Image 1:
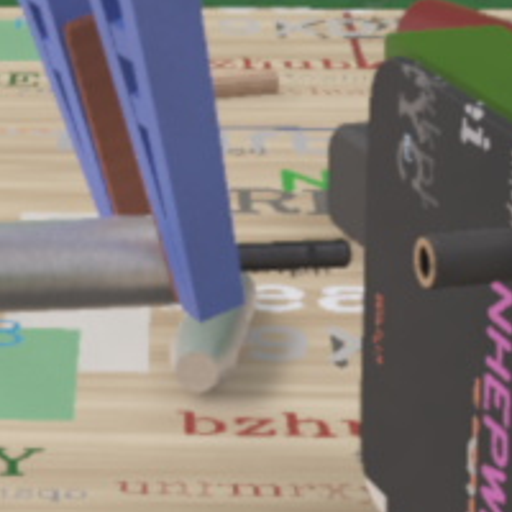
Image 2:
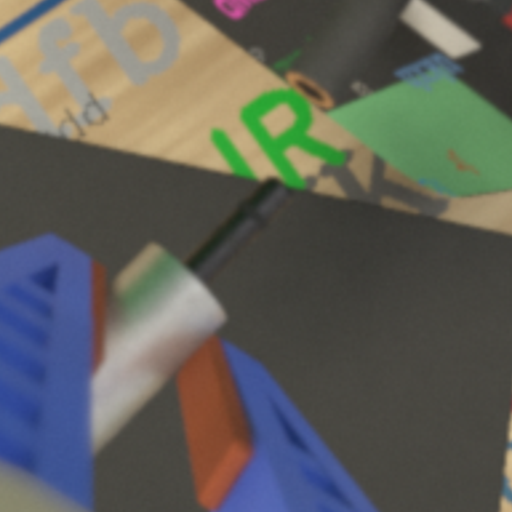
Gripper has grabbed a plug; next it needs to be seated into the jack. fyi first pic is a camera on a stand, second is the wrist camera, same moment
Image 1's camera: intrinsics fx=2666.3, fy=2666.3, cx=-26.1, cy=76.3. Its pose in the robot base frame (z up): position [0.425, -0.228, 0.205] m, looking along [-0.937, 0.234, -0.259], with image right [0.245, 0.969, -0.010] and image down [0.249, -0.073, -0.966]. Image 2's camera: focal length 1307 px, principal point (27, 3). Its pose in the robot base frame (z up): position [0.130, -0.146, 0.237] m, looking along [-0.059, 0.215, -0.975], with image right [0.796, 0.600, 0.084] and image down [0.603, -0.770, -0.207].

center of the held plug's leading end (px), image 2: (283, 184)
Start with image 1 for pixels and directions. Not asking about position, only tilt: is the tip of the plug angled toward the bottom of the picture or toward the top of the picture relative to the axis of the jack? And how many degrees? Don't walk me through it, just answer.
down, 3°
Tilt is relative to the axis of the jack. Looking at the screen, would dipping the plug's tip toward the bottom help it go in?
No
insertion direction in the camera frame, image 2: [0.61, -0.76, 0.21]
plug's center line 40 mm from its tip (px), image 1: (2, 267)
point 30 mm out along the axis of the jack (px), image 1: (179, 284)
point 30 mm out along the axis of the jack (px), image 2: (142, 320)
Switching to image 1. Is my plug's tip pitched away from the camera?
No.
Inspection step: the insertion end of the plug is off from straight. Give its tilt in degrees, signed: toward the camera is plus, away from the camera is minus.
8°
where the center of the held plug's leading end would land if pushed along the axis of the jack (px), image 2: (341, 104)
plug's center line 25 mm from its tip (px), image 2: (109, 360)
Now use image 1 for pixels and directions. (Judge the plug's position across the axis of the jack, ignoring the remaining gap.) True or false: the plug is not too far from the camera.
True
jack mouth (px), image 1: (424, 262)
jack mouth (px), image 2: (309, 90)
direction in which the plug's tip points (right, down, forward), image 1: [1.00, -0.03, 0.08]
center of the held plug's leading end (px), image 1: (349, 253)
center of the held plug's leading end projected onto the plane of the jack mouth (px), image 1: (435, 245)
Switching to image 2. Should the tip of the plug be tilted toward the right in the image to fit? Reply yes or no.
no
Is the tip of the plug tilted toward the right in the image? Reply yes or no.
yes
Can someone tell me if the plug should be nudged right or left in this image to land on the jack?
It should be nudged left.
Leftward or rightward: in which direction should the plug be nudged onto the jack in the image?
Leftward
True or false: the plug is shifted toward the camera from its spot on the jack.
True
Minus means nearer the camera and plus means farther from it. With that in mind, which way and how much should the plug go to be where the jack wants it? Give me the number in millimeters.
+2.5 mm
